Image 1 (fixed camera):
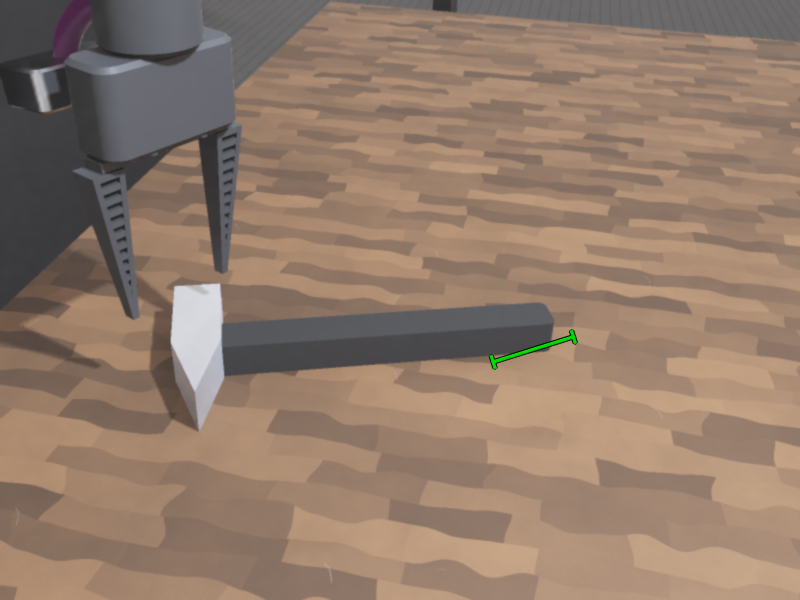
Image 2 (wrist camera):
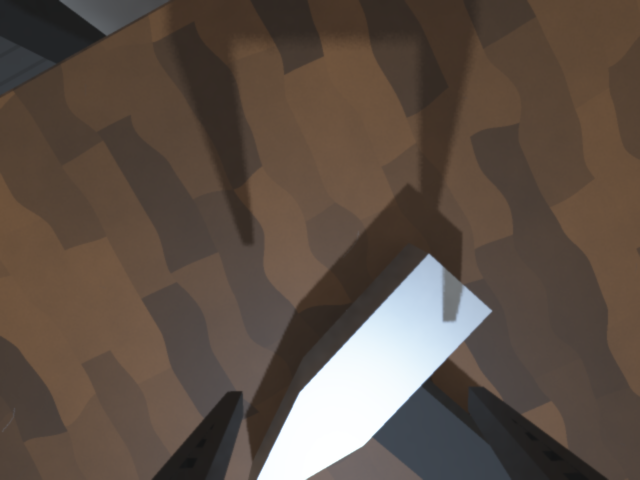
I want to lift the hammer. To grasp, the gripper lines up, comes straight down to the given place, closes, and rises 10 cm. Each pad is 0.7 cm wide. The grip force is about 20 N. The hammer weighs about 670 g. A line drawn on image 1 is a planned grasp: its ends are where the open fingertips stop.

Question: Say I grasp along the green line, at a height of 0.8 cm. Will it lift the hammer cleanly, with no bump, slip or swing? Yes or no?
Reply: No
